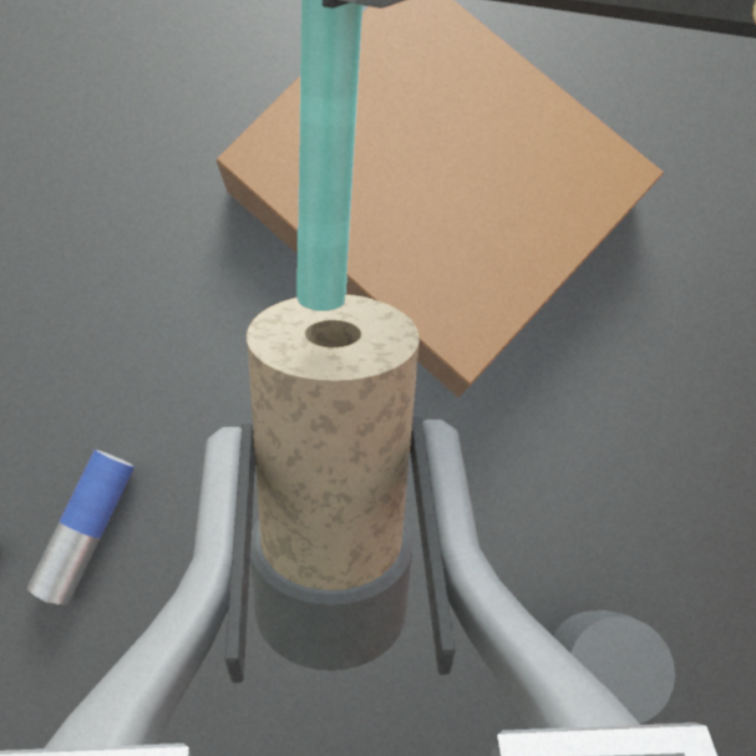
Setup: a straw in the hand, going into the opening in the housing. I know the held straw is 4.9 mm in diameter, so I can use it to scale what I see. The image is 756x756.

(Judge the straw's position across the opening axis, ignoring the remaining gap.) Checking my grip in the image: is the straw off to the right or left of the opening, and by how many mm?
Left, 1.3 mm
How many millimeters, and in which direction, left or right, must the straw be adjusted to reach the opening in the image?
1.3 mm, right
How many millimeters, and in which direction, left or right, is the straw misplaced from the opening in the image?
1.3 mm, left
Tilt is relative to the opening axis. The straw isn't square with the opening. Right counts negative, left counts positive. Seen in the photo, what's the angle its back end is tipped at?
-2.0°
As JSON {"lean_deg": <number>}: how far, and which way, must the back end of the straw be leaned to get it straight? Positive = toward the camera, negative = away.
{"lean_deg": -2.0}
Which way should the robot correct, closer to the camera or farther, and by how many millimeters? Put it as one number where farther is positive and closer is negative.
+3.5 mm
